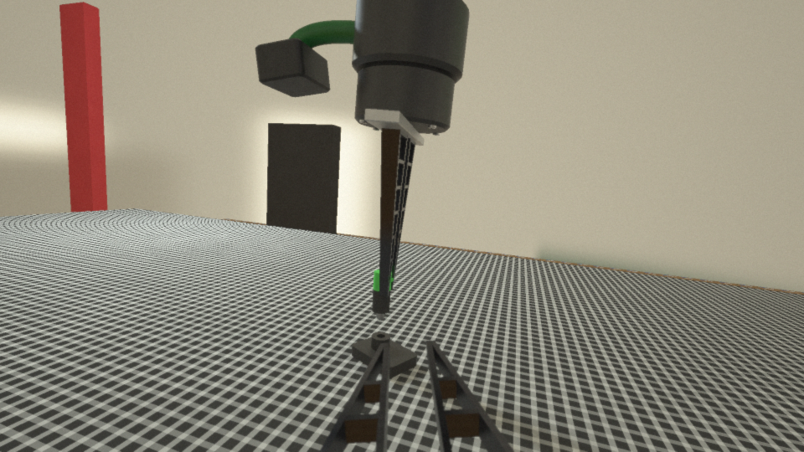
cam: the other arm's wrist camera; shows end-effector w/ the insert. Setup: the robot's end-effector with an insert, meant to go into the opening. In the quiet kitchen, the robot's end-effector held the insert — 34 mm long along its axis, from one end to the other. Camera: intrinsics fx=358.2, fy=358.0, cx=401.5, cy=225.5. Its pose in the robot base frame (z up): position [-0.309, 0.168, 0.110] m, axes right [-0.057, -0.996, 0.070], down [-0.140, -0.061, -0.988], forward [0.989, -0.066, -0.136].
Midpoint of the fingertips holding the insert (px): (386, 292)
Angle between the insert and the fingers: 3°

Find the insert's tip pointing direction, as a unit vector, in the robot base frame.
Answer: [-0.03, -0.01, -1.00]
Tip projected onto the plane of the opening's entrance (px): (379, 336)
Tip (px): (380, 318)

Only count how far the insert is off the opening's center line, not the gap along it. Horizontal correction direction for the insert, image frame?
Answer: right

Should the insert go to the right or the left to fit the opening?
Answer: It should go to the right.

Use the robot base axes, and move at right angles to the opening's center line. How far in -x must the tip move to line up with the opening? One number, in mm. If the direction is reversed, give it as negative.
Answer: -0.3
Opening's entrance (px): (381, 335)

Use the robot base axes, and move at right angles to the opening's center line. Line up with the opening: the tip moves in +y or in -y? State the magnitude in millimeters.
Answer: -y, 1.4 mm
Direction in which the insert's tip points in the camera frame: [-0.06, 0.99, 0.10]
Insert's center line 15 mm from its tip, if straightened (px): (381, 298)

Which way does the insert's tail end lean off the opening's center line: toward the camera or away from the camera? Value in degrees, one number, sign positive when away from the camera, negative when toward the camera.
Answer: 2

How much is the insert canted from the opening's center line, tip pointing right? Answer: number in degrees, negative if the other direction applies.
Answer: 0
